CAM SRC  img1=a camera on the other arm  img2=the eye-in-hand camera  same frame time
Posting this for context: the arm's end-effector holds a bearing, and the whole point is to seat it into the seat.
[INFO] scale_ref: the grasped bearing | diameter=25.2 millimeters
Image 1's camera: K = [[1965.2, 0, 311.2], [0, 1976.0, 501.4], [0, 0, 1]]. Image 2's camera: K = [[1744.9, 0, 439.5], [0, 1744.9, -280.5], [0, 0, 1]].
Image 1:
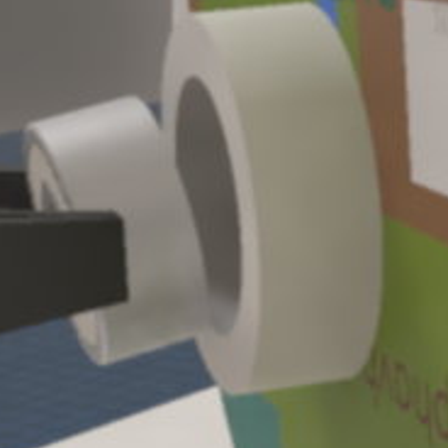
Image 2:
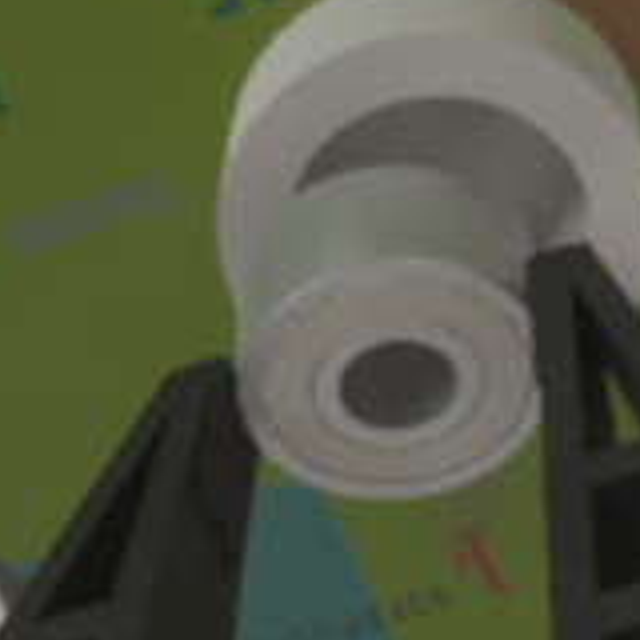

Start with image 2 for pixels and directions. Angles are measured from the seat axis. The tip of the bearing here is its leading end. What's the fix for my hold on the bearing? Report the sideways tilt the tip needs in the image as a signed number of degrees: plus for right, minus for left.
4.5°
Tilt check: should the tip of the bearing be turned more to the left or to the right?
right
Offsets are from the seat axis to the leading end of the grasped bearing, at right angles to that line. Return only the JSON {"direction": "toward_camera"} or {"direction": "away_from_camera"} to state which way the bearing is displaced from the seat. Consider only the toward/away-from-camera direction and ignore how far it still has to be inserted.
{"direction": "away_from_camera"}
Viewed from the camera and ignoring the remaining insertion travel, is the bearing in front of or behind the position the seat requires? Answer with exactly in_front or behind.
behind
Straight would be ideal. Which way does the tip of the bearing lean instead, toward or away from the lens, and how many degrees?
Toward the lens, 7.7°
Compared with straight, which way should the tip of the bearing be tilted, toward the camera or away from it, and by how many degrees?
Away from the camera, 7.7°
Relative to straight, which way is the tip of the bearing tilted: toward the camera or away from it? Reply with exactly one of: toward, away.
toward
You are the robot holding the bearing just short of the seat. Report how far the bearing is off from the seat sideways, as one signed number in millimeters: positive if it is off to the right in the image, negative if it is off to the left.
-4.2 mm
